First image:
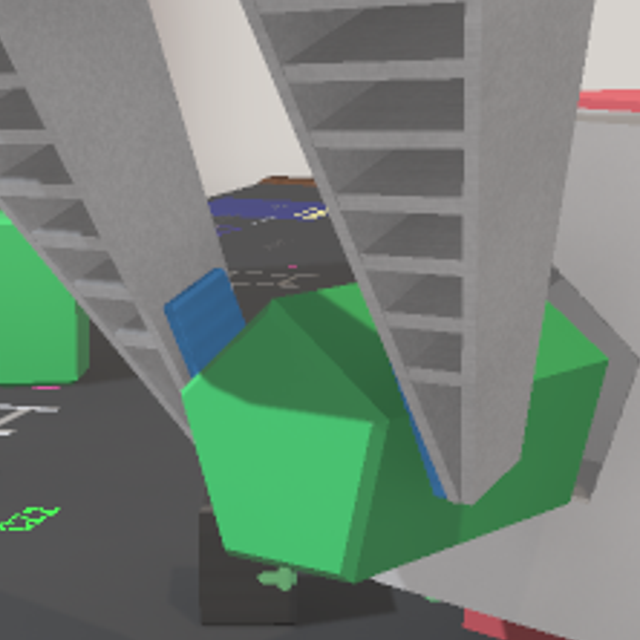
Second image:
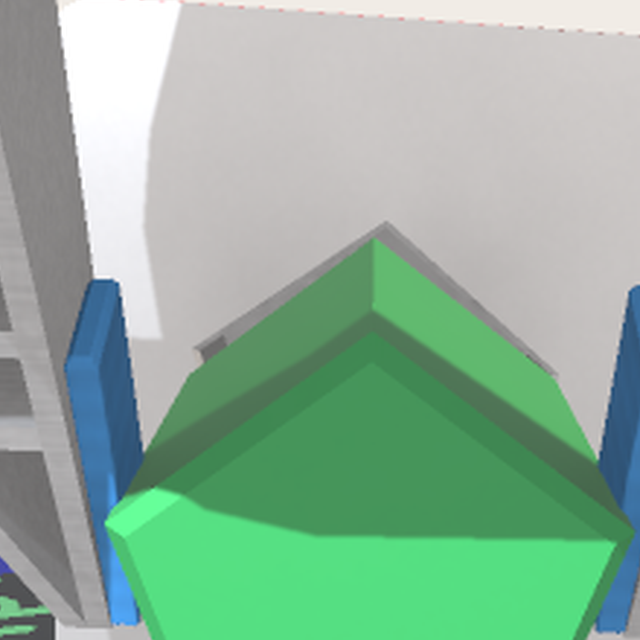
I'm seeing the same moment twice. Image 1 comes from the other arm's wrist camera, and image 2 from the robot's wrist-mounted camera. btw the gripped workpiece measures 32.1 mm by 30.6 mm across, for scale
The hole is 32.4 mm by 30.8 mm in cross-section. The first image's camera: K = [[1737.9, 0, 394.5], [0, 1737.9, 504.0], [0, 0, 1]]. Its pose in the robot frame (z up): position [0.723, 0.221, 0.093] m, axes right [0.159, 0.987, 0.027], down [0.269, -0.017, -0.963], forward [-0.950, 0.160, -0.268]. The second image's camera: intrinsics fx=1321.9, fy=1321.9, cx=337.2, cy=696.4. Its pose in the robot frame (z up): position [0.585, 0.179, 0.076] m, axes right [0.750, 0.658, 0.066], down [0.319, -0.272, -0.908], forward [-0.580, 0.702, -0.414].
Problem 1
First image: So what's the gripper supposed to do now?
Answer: Roll the gripped workpiece 3 degrees clockwise, as seen from its tail end. Then push it straight in.

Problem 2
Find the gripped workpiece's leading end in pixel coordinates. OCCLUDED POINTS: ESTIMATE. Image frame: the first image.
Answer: (510,387)

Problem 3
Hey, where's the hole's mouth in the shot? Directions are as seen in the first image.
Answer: (529,382)

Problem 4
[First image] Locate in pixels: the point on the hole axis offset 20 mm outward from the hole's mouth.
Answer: (429,404)

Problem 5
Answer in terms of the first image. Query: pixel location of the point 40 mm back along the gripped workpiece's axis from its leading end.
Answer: (291,447)

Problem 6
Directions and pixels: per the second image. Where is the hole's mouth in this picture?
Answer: (371,421)

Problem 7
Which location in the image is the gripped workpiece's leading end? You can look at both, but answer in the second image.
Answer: (370,431)

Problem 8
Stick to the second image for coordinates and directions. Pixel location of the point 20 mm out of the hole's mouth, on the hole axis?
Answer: (370,477)

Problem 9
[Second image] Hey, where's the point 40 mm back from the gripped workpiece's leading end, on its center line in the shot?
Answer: (367,598)

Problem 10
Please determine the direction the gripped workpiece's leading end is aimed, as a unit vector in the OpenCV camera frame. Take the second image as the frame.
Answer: [0.03, -0.44, 0.90]

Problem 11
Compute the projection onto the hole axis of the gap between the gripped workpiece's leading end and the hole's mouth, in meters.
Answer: 0.0039 m

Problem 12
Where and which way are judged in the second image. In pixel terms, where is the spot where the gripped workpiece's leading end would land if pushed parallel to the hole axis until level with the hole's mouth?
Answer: (370,422)

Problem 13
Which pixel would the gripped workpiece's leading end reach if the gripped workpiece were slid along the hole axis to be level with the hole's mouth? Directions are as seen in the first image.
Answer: (528,383)

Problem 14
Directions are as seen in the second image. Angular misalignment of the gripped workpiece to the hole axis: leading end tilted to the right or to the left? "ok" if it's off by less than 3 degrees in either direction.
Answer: ok
